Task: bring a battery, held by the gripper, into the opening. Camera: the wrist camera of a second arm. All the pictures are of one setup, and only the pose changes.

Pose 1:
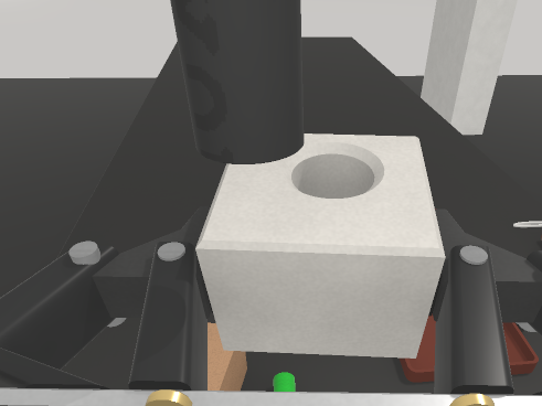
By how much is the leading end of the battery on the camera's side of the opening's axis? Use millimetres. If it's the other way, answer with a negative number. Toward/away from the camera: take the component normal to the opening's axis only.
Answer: +17.9

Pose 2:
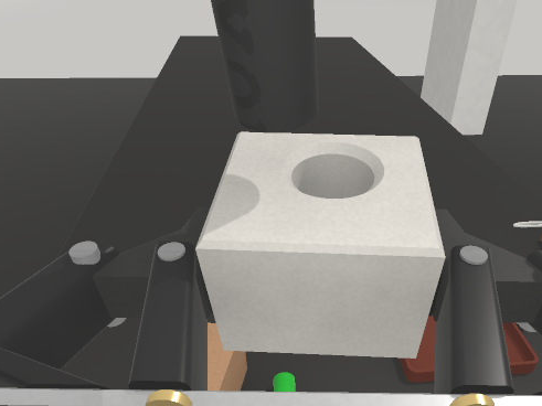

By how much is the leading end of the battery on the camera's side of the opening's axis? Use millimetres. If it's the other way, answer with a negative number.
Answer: +0.2
